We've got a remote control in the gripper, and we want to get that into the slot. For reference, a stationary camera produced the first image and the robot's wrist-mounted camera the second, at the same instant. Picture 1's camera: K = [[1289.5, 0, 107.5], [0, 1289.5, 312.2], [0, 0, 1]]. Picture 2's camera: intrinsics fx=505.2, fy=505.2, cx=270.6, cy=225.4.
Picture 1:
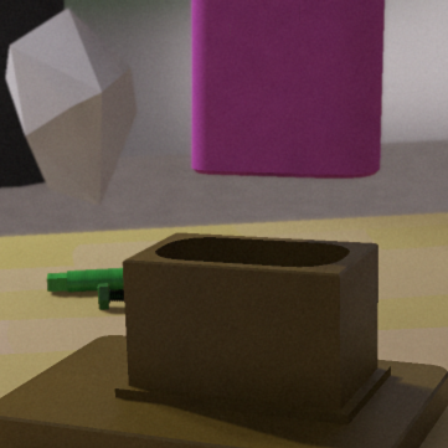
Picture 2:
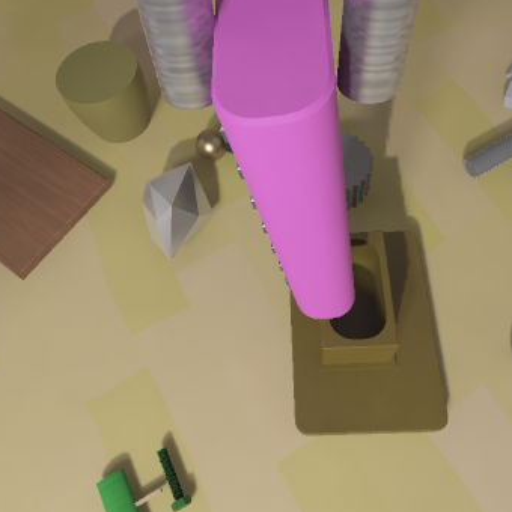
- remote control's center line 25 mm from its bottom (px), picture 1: (286, 40)
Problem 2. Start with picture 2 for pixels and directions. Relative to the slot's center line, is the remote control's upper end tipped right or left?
left
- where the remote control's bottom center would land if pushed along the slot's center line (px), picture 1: (285, 239)
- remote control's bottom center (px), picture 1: (284, 173)
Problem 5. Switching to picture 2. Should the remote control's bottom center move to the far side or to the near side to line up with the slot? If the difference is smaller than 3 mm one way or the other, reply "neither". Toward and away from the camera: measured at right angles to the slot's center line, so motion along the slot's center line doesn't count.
neither
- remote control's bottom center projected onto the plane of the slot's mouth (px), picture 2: (323, 280)
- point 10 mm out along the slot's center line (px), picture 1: (249, 199)
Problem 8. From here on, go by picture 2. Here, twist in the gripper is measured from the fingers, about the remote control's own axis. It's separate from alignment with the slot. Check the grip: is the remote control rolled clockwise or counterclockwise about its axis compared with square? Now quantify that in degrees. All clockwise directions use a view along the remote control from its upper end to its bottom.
counterclockwise, 0.2°
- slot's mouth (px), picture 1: (250, 251)
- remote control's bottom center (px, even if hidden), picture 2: (323, 265)
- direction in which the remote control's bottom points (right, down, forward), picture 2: [0.17, 0.44, 0.88]
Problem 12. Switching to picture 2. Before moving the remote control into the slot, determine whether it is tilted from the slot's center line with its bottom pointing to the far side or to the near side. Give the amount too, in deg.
far side, 0.9°
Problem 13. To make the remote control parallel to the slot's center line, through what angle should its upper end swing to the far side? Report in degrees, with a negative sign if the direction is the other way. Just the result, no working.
0.9
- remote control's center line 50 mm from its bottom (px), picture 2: (306, 189)
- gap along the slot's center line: 13.1 mm
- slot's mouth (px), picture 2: (354, 286)
